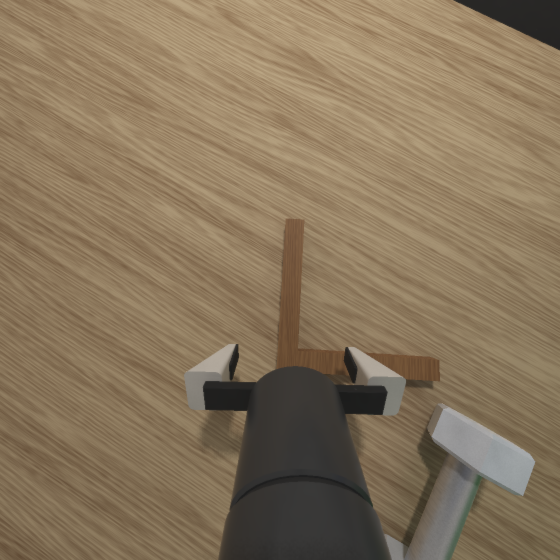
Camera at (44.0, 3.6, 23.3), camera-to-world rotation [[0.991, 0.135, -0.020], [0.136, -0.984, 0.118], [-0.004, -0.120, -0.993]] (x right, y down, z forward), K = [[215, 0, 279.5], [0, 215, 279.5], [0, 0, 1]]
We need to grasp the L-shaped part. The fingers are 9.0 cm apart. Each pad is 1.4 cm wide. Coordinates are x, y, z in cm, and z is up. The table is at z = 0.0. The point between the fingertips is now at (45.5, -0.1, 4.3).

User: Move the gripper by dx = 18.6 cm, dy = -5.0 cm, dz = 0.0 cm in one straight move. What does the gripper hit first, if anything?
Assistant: The dumbbell

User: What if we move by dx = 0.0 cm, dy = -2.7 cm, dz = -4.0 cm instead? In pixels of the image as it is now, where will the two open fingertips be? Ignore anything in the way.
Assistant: (242, 370) and (330, 372)

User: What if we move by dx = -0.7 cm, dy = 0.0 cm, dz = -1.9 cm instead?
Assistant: (235, 345) and (331, 348)

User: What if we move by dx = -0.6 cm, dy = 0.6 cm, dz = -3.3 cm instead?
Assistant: (240, 337) and (329, 339)

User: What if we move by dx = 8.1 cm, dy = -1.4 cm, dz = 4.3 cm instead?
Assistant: (346, 405) and (487, 409)

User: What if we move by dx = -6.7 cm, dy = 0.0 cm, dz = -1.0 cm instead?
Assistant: (168, 338) and (267, 340)

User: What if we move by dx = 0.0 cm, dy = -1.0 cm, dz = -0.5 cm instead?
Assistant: (238, 361) and (341, 364)

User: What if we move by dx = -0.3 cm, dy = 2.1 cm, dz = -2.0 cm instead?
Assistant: (242, 323) and (336, 326)
